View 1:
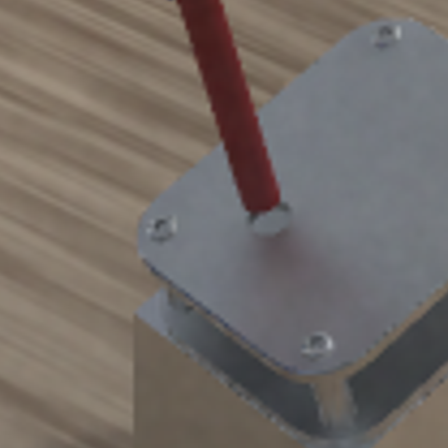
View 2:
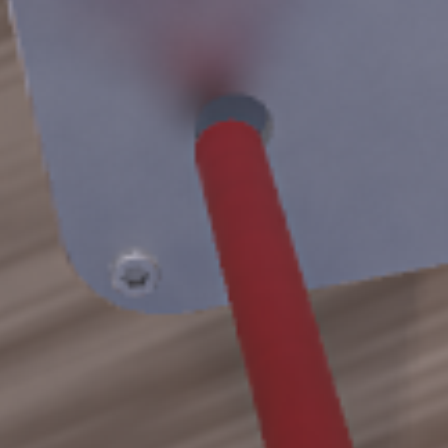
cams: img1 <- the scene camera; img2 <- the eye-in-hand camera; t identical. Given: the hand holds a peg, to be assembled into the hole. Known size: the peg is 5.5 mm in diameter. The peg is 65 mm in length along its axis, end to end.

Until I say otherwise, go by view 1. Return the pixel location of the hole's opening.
[269, 217]

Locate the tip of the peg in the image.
[261, 200]

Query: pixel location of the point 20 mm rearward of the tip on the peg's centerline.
[233, 109]

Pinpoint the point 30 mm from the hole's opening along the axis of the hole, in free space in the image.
[226, 79]

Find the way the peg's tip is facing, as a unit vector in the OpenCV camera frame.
[0.21, 0.65, 0.73]

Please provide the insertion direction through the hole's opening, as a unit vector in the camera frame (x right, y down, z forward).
[0.21, 0.65, 0.73]

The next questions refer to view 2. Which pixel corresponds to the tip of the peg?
[228, 148]

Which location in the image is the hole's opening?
[233, 128]

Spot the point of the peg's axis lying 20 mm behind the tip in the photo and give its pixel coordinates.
[266, 289]

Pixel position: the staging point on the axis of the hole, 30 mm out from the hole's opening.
[293, 345]

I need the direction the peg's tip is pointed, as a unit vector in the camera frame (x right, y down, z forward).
[0.00, -0.41, 0.91]

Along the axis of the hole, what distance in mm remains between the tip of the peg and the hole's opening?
3.0 mm

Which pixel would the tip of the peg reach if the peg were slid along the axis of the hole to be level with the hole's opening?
[223, 129]

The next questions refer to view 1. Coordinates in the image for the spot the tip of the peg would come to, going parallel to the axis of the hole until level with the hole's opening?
[265, 213]

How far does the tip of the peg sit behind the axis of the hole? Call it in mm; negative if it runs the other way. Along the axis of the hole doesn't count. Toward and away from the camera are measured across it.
0.8
